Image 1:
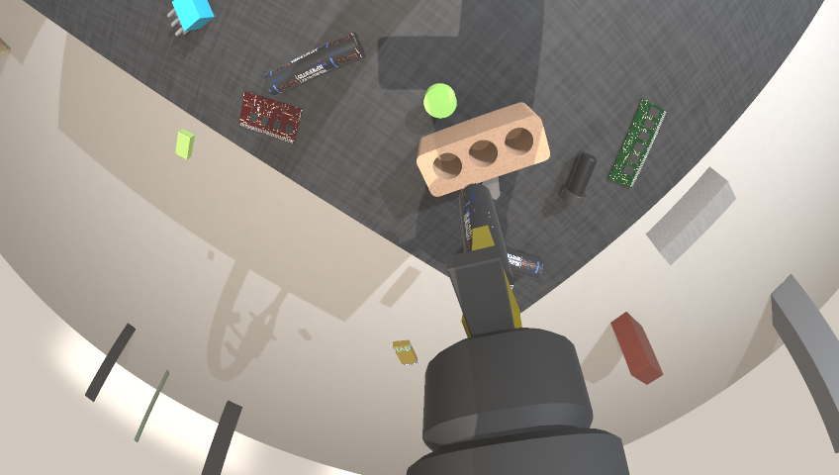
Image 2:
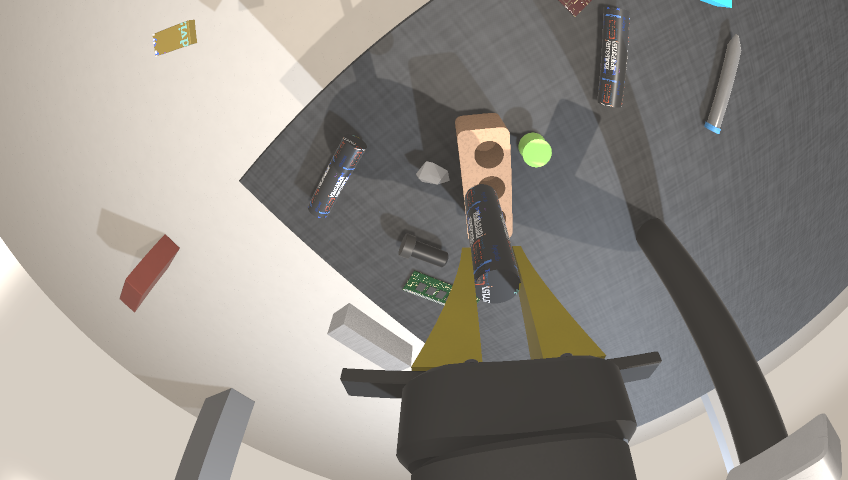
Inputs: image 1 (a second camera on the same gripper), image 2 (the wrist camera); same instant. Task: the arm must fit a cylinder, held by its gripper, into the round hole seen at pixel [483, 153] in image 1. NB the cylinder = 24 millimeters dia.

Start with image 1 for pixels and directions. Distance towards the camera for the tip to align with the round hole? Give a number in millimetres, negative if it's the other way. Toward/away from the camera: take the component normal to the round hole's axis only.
+13.6
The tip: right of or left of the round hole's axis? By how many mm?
left, 14.8 mm
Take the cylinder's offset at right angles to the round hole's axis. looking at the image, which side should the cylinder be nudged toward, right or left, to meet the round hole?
right
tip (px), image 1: (475, 197)
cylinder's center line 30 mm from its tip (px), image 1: (479, 220)
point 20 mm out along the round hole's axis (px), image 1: (486, 163)
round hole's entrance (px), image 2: (491, 188)
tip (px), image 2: (481, 198)
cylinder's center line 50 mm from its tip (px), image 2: (489, 240)
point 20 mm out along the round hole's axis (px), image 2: (494, 200)
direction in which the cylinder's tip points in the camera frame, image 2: [0.05, -0.59, 0.80]
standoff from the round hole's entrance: 43.5 mm
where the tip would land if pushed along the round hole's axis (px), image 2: (475, 173)
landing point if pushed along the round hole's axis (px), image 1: (469, 172)
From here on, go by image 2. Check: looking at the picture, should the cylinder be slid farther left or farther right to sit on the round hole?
Farther right
